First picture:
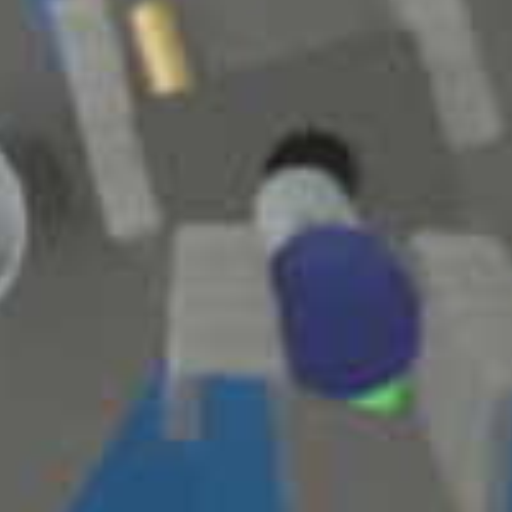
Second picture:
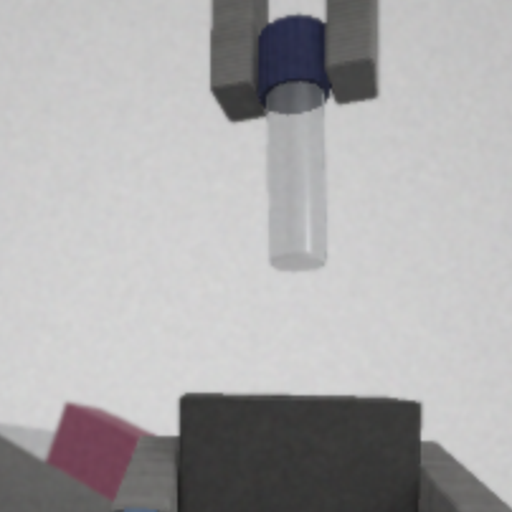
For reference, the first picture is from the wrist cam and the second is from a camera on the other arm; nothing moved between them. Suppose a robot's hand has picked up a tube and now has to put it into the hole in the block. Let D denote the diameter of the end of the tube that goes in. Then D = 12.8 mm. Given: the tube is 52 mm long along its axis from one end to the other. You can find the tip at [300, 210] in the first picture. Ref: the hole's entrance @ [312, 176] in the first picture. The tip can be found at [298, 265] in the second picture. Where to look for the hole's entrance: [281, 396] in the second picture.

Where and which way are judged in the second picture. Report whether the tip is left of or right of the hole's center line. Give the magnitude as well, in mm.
Right, 3.0 mm

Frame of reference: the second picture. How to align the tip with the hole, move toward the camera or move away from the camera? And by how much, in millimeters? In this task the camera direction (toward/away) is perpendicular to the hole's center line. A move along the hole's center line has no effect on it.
Toward, 1.2 mm

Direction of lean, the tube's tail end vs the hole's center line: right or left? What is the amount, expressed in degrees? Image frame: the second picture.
Left, 2.6 degrees

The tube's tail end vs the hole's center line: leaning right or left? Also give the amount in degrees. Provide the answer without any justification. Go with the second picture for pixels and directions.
Left, 2.6 degrees

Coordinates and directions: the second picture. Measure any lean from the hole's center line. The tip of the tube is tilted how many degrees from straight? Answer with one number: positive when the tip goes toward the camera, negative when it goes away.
+6.4°

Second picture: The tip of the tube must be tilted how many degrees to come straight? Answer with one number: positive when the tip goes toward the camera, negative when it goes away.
-6.4°
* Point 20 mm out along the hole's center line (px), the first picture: [317, 191]
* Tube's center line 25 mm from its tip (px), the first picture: [318, 258]
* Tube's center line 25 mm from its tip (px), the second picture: [296, 154]
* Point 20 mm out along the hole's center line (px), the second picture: [283, 305]
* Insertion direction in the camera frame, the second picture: [-0.02, 1.00, 0.05]
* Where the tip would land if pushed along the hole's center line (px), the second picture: [294, 396]
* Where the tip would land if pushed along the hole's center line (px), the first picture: [295, 187]

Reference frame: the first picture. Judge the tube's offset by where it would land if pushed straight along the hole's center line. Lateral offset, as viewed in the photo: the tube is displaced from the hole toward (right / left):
Left

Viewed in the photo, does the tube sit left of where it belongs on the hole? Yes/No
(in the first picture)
Yes
